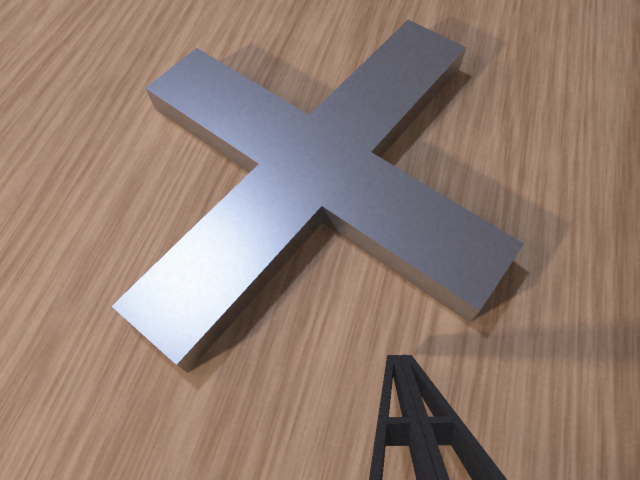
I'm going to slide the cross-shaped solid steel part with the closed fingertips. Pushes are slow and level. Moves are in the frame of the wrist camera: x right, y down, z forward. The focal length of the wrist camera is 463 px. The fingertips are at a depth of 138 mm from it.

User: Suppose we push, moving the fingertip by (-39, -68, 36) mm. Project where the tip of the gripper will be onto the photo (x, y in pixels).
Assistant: (277, 154)

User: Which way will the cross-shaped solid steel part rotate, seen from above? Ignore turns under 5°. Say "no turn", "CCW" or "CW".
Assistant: CW
